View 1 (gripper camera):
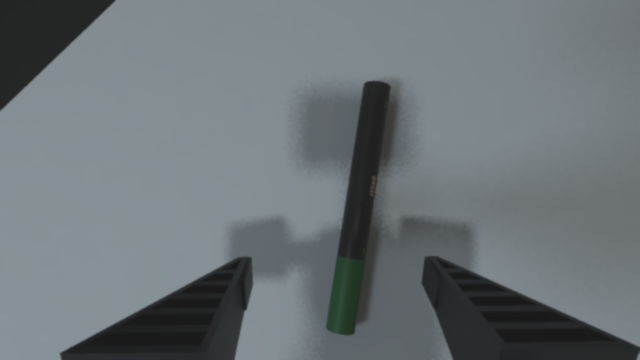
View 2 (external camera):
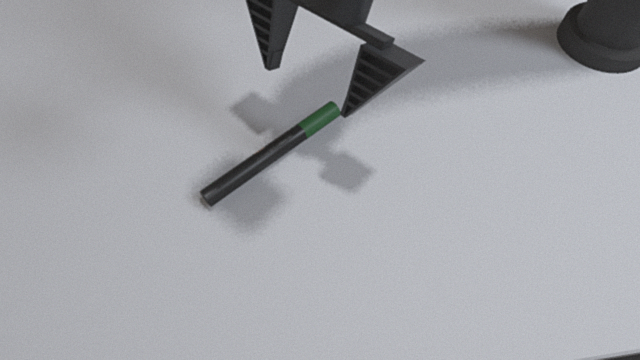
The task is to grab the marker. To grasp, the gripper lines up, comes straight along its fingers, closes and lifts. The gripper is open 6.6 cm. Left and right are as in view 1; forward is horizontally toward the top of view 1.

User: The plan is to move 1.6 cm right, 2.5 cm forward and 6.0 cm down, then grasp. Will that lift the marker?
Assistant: Yes
